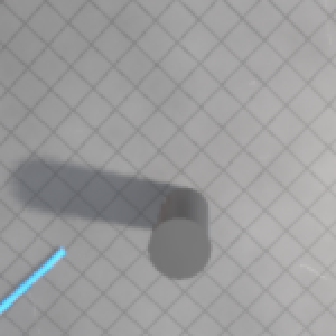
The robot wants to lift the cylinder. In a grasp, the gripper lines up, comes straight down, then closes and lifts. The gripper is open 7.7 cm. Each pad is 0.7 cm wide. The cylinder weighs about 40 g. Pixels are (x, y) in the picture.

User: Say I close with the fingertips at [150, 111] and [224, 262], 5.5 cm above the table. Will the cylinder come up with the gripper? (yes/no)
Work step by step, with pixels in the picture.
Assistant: Way in: clear.
The fingers overlap it by 2.4 cm from their tips.
They only catch its edge, so the first finger pushes it aside.
Answer: no
